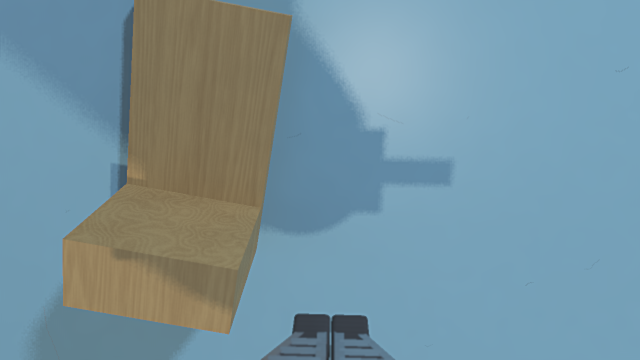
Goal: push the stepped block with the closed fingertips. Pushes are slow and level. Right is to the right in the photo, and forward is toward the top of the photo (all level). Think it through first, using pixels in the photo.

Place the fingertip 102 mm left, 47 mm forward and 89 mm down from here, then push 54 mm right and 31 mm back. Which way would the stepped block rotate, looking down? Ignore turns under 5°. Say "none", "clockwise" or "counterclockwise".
Center of mass: (186, 197)
Path: (88, 98) to (224, 169)
Looking along the push, its line passes 11 mm left of the center of mass.
Pushing on the left turns it clockwise.
Answer: clockwise
